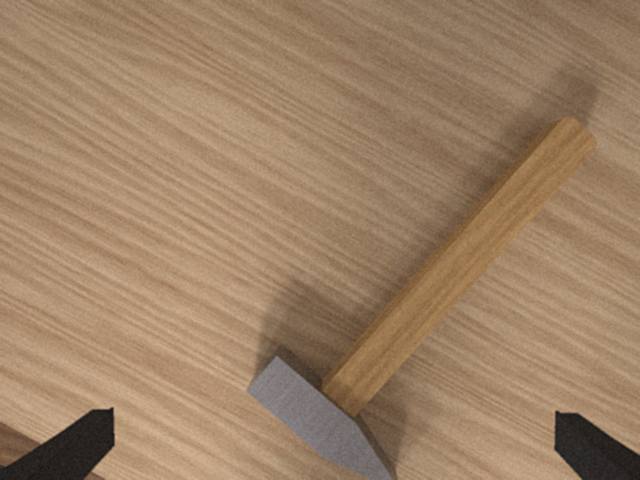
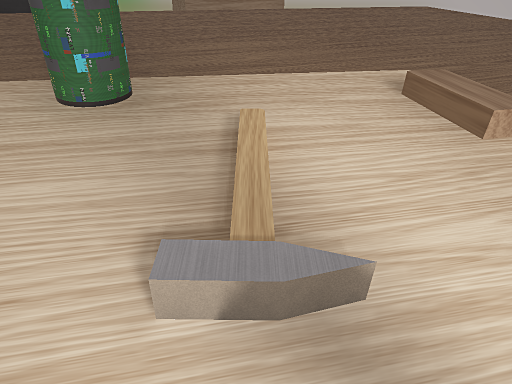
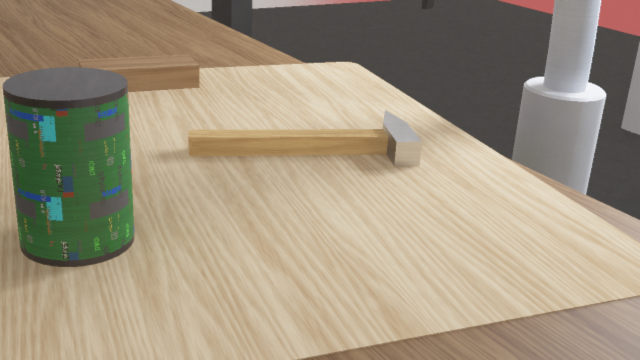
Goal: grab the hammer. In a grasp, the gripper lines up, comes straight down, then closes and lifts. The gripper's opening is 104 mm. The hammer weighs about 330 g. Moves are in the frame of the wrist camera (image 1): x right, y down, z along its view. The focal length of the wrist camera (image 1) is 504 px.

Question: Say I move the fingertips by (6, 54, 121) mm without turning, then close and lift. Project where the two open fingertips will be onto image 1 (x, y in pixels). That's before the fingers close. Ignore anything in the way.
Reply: (230, 445) and (448, 447)

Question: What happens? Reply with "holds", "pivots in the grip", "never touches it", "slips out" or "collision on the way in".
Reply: never touches it
